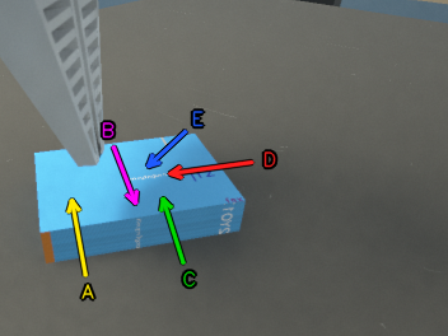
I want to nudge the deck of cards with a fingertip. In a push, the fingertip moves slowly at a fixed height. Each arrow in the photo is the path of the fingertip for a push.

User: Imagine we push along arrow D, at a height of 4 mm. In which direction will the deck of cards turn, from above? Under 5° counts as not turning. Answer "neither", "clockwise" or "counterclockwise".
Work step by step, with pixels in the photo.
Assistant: The push goes from (251, 162) to (170, 173).
In the photo, it goes mostly left.
The center of mass is at (130, 189). Projected to the push's height, it's at (130, 197).
The push's line passes above the center of mass.
Pushing left, above the center of mass, turns it counterclockwise.
Answer: counterclockwise
